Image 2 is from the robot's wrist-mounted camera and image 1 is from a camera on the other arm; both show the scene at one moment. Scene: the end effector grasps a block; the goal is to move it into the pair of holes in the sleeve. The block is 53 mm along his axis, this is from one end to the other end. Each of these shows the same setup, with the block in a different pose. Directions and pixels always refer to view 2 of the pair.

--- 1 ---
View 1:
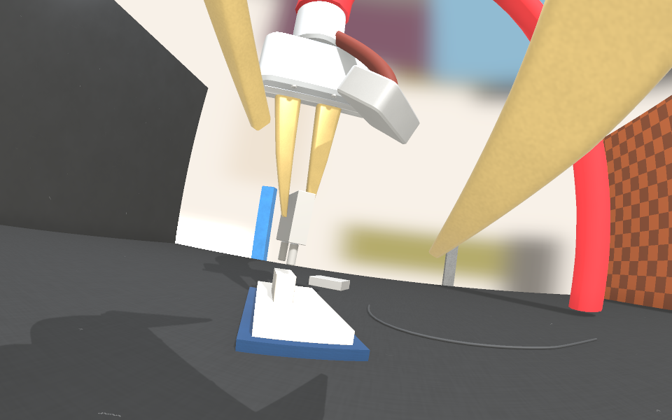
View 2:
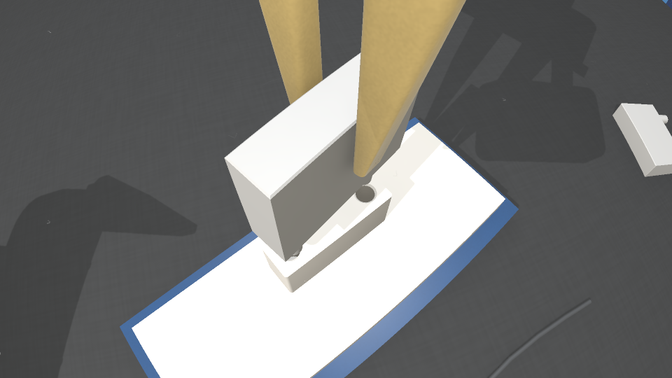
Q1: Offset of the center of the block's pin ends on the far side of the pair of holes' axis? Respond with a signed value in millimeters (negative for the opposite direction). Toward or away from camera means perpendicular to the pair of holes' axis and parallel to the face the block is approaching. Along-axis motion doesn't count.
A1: -0.1

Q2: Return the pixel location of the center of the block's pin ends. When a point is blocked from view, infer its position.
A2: (329, 210)

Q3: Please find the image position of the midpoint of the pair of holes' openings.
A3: (328, 220)

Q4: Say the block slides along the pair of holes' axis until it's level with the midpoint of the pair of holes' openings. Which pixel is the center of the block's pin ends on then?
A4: (329, 220)

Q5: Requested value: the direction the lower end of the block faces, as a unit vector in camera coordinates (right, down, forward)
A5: [-0.05, 0.47, 0.88]

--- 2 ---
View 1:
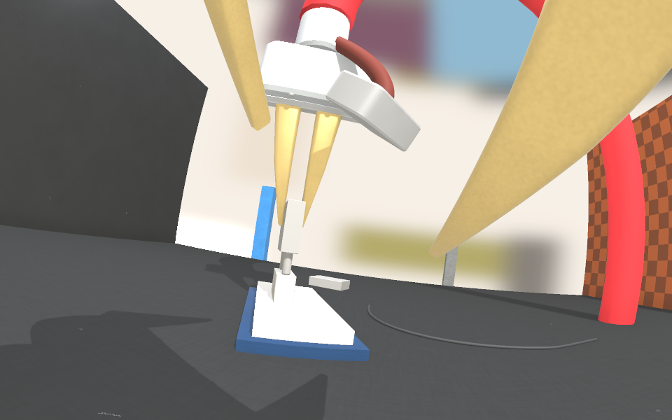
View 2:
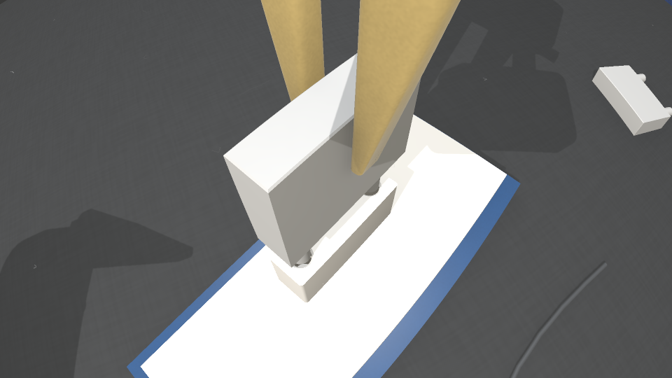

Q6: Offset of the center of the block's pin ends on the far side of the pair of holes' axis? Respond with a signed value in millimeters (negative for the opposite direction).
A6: 0.1

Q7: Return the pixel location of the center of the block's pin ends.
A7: (336, 218)

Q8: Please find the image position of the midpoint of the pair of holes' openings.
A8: (336, 219)

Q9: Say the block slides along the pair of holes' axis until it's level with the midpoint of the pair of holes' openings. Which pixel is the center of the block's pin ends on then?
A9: (336, 219)

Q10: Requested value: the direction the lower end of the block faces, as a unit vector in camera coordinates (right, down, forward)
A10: [0.01, 0.53, 0.85]

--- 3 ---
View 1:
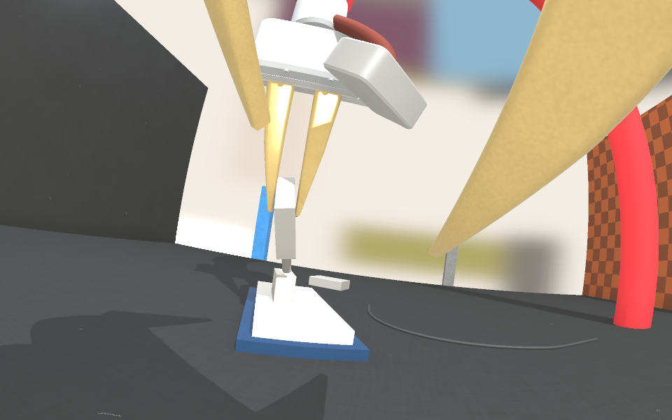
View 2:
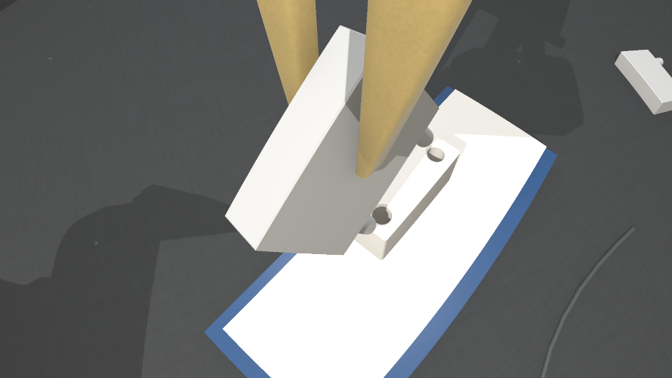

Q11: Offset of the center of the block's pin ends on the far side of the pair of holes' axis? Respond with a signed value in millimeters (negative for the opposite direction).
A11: -8.7

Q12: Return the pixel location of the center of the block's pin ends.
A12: (396, 182)

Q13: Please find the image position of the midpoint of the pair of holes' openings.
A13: (410, 182)

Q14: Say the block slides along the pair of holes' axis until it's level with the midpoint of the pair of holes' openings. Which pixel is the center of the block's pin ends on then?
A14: (393, 200)

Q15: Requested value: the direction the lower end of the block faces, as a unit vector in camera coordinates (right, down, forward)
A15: [0.52, 0.17, 0.84]

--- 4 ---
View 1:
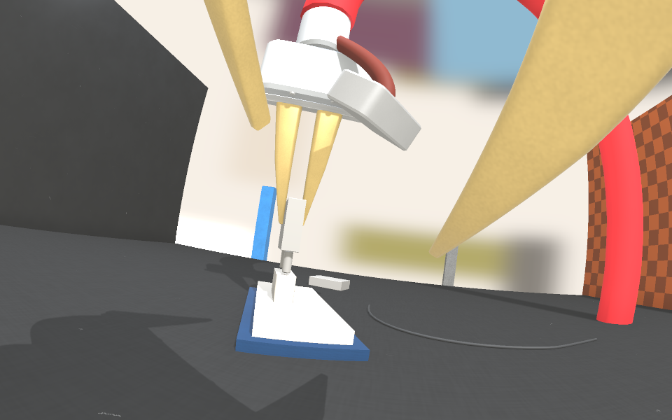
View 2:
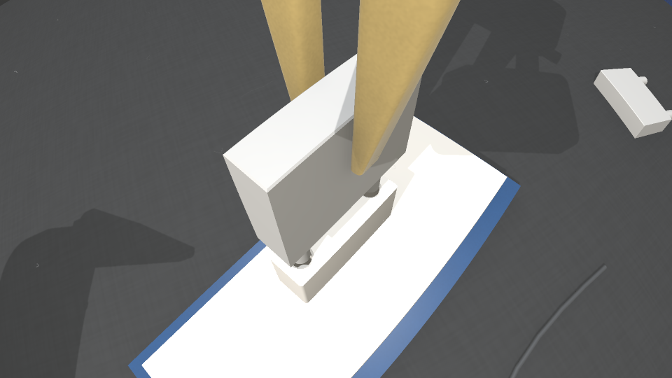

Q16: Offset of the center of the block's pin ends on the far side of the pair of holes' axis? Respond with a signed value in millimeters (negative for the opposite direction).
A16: 0.0

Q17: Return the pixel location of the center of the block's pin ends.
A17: (336, 218)

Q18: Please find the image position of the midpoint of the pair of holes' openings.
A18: (336, 220)

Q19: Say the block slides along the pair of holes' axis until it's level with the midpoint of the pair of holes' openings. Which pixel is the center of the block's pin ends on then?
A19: (336, 220)

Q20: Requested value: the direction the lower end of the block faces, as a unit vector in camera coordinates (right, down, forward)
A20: [0.01, 0.53, 0.85]

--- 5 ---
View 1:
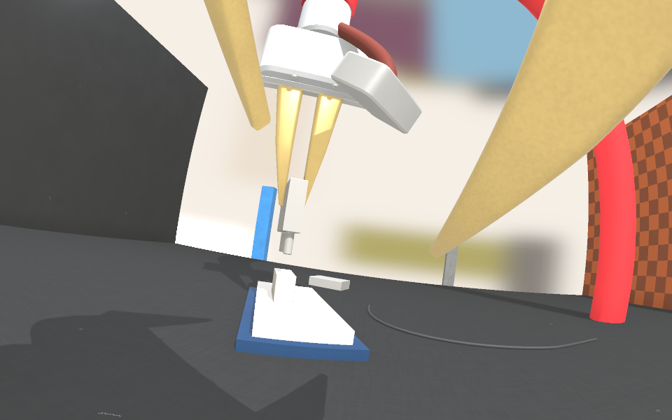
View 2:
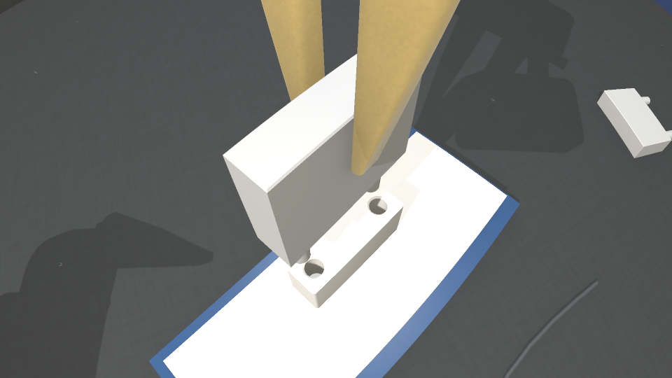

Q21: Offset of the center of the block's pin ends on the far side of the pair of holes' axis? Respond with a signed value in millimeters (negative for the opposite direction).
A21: -1.1

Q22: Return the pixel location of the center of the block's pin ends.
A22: (336, 218)

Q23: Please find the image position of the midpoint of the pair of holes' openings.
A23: (347, 235)

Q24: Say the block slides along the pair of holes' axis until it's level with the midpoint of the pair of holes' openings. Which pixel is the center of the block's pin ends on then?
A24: (337, 238)

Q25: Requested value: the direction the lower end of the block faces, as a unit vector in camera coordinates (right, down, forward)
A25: [0.01, 0.53, 0.85]
